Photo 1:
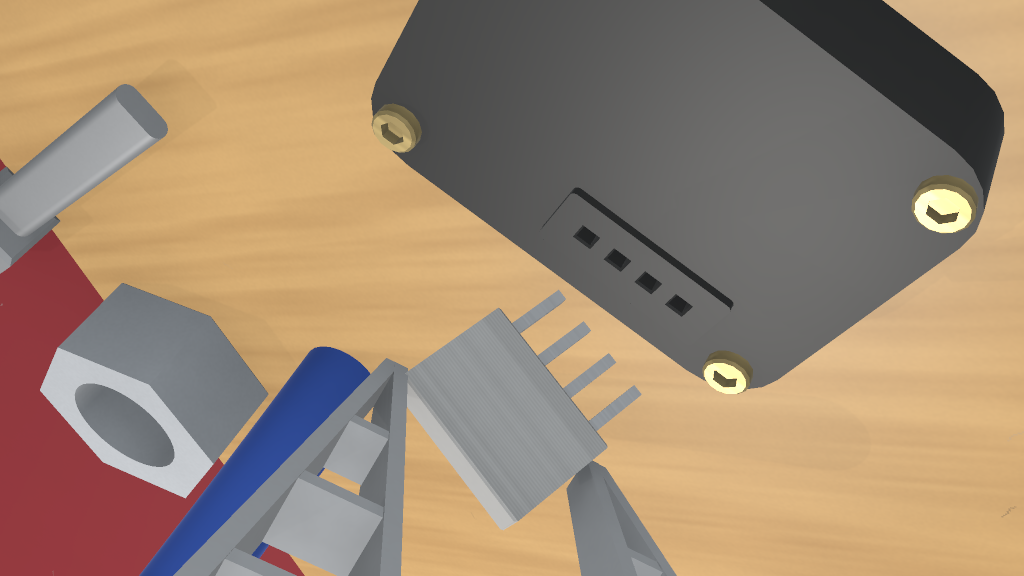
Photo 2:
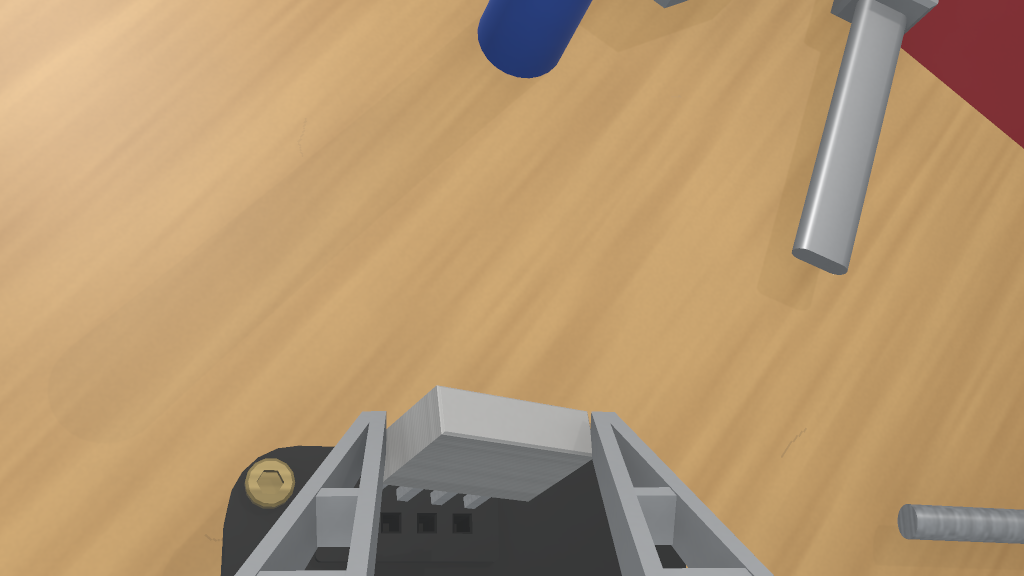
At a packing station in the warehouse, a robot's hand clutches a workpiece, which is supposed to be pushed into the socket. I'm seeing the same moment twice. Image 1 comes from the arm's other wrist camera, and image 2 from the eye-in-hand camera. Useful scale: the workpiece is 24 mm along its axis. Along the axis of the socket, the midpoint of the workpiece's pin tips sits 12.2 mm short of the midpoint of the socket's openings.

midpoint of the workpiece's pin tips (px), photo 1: (597, 343)
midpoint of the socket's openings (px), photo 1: (632, 271)
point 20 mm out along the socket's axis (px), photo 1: (574, 376)
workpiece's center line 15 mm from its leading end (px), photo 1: (510, 410)
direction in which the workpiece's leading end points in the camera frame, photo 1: [0.74, -0.52, 0.44]
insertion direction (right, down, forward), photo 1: [0.42, -0.64, 0.64]
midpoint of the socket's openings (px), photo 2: (409, 523)
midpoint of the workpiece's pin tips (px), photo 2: (419, 497)
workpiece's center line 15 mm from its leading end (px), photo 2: (478, 452)
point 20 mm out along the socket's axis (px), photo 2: (438, 501)
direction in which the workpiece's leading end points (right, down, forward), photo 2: [-0.54, 0.49, 0.68]
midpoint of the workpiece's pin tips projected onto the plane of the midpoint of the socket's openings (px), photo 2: (402, 510)
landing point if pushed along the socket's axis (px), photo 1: (631, 282)
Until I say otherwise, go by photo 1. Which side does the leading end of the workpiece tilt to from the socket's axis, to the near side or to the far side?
near side
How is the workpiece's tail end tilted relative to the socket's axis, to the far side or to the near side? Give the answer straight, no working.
far side
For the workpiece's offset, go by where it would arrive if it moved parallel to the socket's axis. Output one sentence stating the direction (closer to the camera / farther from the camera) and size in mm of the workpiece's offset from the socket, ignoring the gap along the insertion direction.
The workpiece is 1.9 mm farther from the camera.
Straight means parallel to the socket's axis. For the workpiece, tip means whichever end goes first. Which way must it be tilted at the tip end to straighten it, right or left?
left
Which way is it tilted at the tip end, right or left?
right
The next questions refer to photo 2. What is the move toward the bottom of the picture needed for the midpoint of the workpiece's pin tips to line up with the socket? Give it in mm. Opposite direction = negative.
1.7
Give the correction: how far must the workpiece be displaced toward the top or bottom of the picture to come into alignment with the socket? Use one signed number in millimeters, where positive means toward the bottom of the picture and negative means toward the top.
+1.7 mm
